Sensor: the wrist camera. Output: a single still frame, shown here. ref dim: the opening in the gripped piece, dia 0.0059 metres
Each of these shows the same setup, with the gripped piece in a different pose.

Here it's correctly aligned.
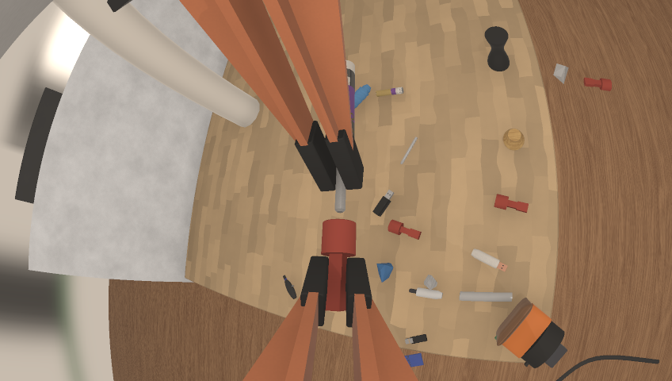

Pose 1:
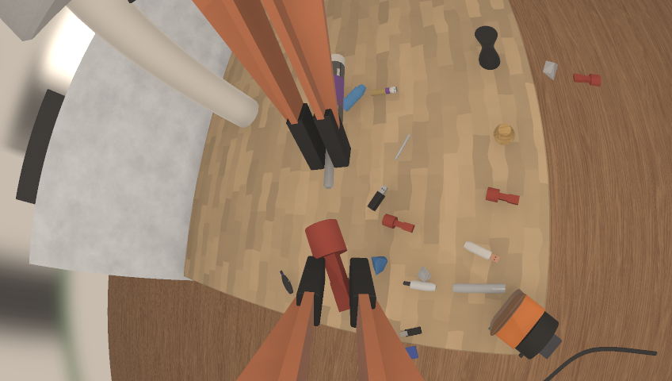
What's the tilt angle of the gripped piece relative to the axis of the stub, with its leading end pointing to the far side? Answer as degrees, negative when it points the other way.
-1

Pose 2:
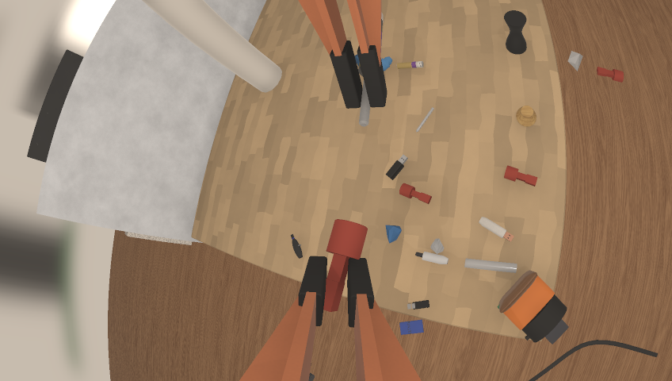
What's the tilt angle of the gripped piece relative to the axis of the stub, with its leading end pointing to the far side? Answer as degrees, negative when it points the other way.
-3

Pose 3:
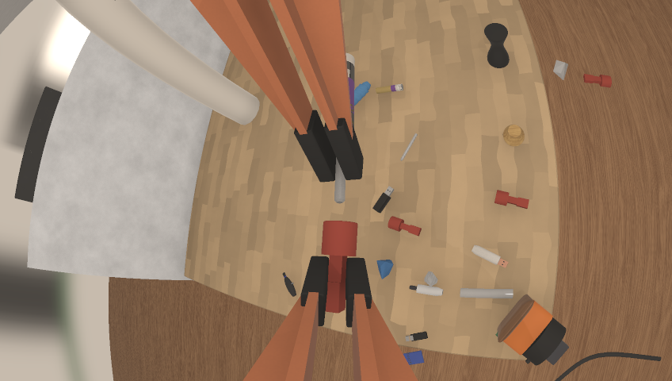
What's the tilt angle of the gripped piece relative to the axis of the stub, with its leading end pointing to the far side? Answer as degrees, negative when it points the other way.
-9
